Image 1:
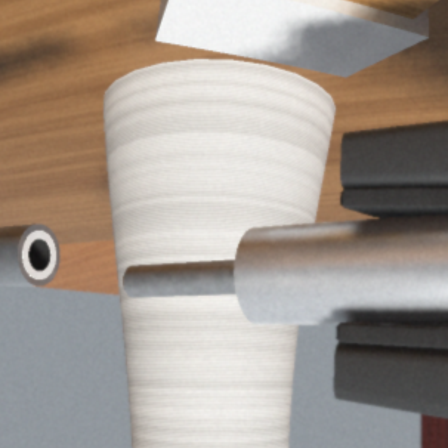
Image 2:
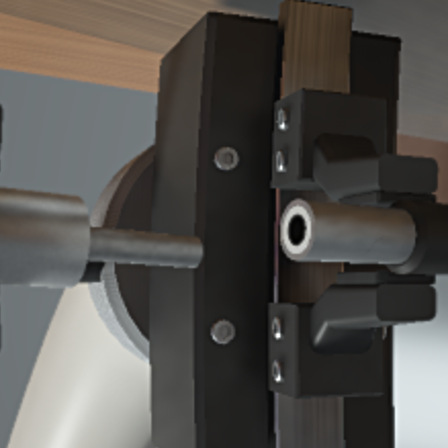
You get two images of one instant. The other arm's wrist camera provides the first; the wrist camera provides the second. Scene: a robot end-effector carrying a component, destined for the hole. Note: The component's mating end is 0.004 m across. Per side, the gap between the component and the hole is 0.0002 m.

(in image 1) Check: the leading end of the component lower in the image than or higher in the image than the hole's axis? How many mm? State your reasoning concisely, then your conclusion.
Tip at (129, 281), hole at (39, 255)
Gap along the axis ≈ 16.0 mm
Pushed straight in, it lands at (39, 282)
Its miss has a component of 27.3 px down in the image
Scale that way ≈ 7.41 px/mm
Offset = 27.3 / 7.41 = 3.7 mm
Answer: lower, 3.7 mm

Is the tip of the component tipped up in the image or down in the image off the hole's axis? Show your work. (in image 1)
Tip at (129, 281)
30 mm back along its center line: (360, 271)
If it were straight, that would be at (360, 281)
The difference has a component of 9.5 px up in the image
At about 9.6 px/mm, that's 9.5 / 9.6 = 1.0 mm
Its rear end leans asin(1.0 / 30) = 2° that way, so its tip points down in the image
Answer: down
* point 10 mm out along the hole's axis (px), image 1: (93, 253)
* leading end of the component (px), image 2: (198, 252)
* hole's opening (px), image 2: (297, 229)
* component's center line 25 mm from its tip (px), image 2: (18, 237)
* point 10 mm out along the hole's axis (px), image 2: (237, 226)
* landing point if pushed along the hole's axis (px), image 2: (296, 256)

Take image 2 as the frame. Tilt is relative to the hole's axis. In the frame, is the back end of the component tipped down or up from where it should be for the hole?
up

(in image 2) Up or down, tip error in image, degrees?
Down 2°
